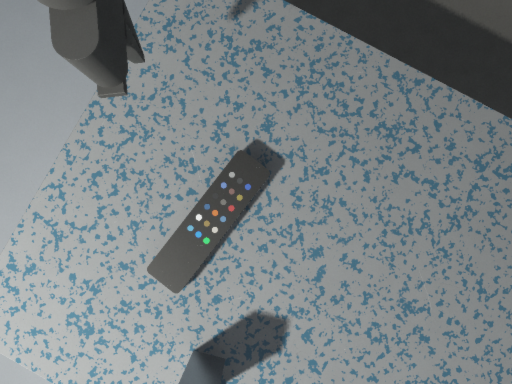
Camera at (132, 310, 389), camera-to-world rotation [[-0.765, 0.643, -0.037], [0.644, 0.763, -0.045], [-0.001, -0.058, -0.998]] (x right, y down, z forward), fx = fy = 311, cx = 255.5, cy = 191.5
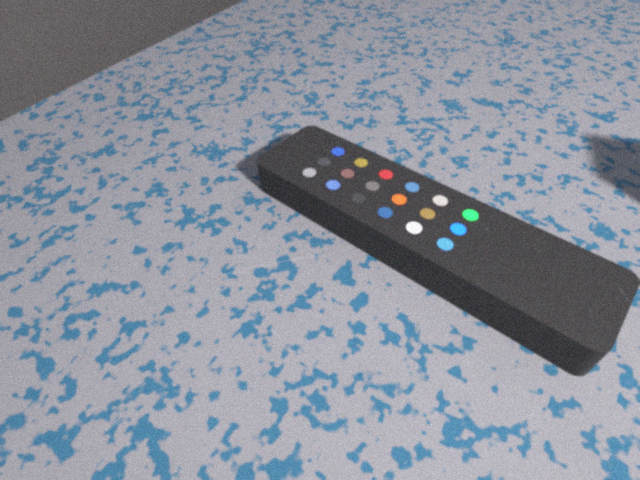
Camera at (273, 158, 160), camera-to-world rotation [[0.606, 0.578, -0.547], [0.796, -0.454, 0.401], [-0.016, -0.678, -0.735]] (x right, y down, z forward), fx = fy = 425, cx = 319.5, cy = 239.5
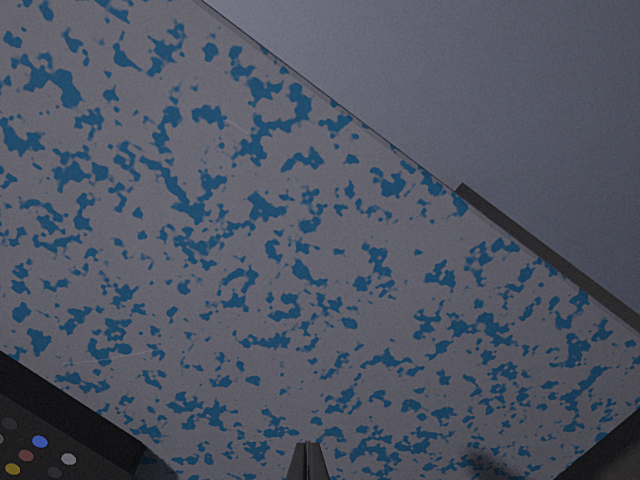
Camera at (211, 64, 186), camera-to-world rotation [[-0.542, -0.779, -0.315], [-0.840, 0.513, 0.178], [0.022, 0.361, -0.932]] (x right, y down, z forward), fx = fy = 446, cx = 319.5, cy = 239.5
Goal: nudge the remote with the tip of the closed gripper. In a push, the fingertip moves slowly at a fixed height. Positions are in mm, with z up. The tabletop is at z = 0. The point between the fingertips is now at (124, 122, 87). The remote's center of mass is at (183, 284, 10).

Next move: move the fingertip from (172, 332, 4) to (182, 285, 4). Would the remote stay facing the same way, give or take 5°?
Yes.
